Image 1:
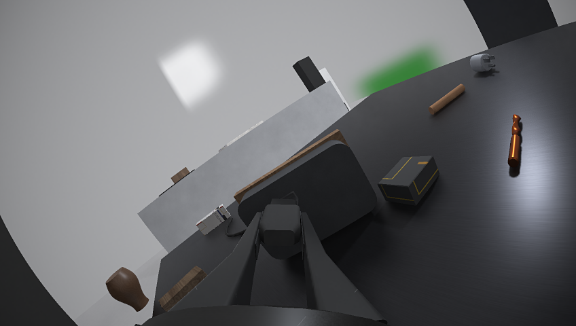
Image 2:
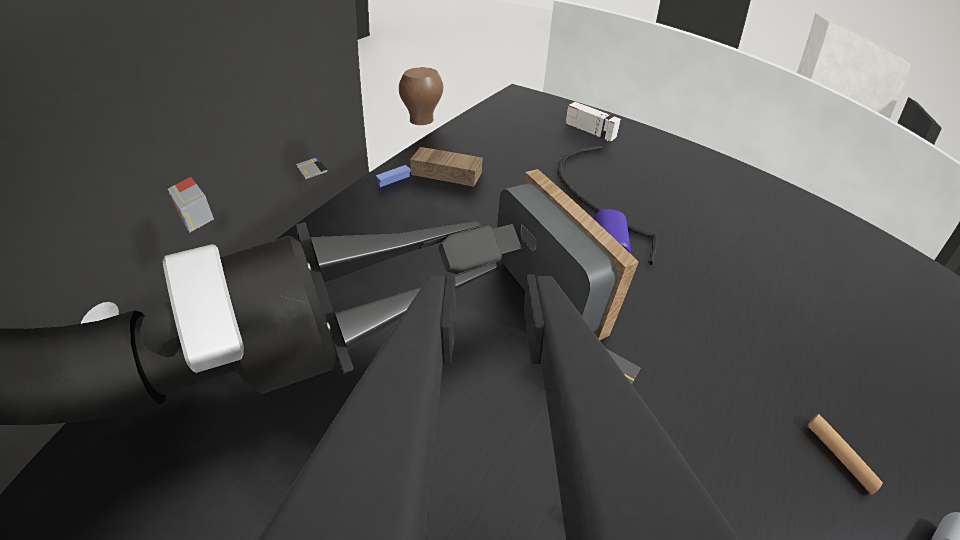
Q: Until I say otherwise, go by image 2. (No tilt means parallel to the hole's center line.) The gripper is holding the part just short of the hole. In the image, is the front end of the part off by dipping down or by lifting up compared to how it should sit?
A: down

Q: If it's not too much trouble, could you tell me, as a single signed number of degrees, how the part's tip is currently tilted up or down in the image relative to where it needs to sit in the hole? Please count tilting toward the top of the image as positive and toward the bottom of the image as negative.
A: -2°

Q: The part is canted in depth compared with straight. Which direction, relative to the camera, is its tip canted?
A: Away from the camera

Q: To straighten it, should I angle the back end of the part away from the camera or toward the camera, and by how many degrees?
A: Away from the camera, 2 degrees

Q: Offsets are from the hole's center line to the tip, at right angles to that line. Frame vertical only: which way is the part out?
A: Toward the top

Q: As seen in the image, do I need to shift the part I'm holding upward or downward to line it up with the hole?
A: downward

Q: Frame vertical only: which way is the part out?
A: Toward the top

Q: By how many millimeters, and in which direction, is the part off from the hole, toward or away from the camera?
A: 2.8 mm toward the camera

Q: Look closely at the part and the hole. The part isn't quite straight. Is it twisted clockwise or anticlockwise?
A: clockwise

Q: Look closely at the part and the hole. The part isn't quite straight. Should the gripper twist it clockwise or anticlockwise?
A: anticlockwise
